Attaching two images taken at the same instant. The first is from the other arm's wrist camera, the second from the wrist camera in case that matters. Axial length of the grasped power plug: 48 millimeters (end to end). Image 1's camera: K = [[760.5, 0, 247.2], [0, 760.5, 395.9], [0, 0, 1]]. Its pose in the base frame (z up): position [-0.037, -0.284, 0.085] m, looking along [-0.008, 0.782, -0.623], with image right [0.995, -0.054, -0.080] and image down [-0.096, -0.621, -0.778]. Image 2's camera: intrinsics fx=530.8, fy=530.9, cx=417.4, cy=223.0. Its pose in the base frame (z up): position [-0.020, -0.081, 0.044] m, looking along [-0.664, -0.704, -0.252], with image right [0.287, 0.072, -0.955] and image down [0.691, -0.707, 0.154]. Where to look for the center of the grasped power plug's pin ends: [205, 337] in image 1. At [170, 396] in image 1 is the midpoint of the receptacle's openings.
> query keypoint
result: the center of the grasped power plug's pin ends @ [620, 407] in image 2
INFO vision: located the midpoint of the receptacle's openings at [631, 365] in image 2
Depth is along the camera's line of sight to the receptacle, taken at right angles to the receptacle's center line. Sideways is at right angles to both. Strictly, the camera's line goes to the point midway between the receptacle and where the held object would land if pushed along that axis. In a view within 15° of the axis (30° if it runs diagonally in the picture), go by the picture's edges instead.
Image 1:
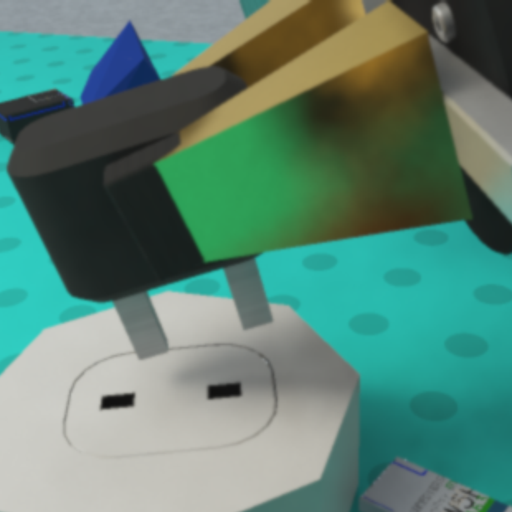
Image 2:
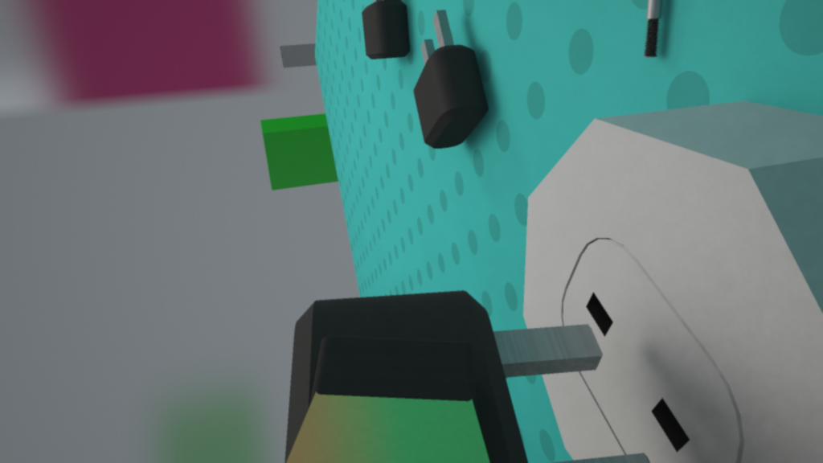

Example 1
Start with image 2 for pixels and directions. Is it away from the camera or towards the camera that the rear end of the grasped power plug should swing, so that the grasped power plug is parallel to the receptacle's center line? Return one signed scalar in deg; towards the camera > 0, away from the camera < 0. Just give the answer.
6
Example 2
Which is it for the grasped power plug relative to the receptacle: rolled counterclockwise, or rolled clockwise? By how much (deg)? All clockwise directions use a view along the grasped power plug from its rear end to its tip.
counterclockwise, 4 degrees
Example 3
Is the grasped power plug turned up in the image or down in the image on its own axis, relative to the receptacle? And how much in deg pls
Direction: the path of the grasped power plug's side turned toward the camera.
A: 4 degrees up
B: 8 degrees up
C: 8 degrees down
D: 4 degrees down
A
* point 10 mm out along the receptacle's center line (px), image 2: [581, 378]
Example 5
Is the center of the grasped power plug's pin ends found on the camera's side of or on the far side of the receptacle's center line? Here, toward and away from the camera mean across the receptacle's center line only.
camera's side
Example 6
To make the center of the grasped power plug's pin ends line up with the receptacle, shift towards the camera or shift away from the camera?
away
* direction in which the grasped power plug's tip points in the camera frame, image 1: [0.25, 0.72, 0.64]
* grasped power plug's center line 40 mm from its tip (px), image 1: [137, 154]
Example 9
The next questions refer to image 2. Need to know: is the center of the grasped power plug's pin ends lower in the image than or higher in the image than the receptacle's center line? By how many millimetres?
lower, 6 mm
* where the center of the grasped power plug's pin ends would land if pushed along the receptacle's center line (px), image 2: [674, 392]
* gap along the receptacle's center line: 10 mm
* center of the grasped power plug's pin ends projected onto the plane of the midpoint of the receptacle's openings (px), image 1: [211, 375]
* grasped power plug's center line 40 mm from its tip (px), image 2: [354, 432]
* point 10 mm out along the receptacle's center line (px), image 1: [163, 356]
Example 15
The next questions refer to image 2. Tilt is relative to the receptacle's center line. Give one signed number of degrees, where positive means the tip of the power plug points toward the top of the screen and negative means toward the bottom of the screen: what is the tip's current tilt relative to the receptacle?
-9
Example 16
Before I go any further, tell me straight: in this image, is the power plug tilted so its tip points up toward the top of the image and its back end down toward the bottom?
No
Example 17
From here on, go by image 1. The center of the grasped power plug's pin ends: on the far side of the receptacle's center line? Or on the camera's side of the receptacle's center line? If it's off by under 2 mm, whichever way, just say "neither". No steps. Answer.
far side
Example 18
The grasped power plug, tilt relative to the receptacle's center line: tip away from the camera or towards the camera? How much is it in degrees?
away, 1 degree
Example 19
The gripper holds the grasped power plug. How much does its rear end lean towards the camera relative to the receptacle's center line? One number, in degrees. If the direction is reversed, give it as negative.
1
